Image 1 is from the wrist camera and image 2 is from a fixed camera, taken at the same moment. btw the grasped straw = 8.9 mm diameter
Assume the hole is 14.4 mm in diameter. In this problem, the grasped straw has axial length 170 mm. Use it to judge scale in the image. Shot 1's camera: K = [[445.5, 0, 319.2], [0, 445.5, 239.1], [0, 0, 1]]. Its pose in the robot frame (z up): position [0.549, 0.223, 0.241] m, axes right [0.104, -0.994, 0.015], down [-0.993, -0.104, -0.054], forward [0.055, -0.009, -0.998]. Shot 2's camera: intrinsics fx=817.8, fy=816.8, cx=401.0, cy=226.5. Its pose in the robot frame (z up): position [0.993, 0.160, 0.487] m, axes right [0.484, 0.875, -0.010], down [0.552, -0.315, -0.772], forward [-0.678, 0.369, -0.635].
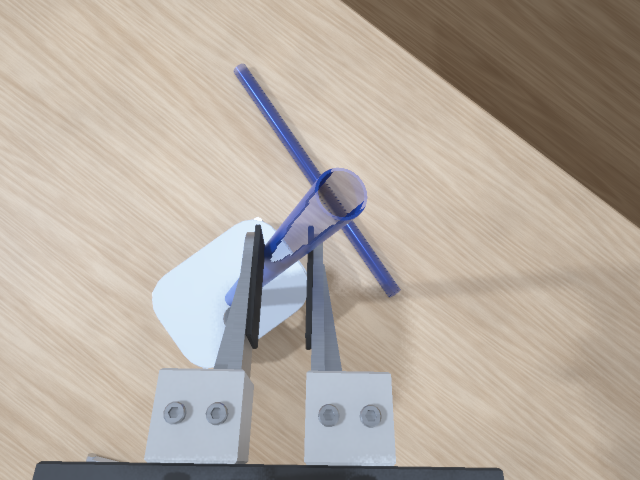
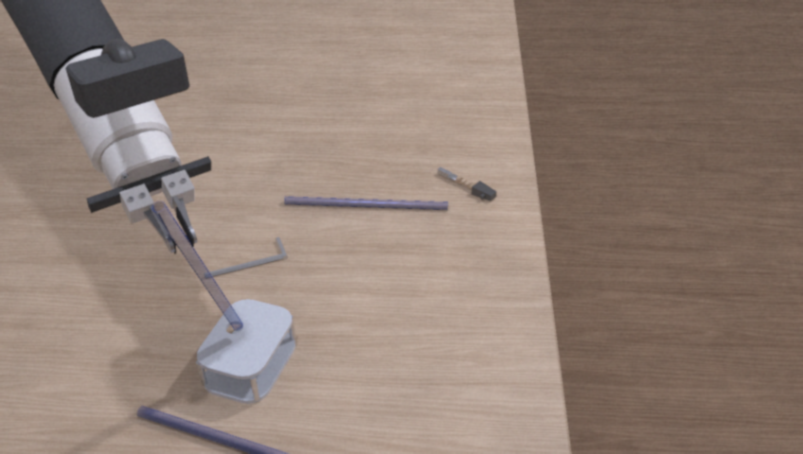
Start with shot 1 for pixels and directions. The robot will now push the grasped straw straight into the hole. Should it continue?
No. Tilt the grasped straw's tail end 15.5 deg left and 9.8 deg down in the image, pivoting on its tip. Shift the grasped straw 12 mm down in the image. Then guide it straight in.
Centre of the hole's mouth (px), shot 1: (236, 318)
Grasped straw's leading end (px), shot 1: (233, 298)
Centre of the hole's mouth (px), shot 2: (234, 327)
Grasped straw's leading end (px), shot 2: (238, 326)
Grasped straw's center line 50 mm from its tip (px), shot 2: (218, 296)
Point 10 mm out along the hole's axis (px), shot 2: (232, 318)
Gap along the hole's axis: 12 mm
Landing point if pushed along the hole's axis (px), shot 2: (240, 336)
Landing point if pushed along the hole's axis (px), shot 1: (237, 296)
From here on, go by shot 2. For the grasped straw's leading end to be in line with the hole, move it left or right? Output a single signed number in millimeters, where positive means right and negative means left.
-3
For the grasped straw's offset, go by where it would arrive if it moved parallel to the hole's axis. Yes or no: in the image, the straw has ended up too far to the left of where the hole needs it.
No
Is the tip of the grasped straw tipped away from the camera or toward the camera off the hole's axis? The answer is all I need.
Away
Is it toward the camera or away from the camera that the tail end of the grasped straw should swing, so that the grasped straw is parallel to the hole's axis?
Away
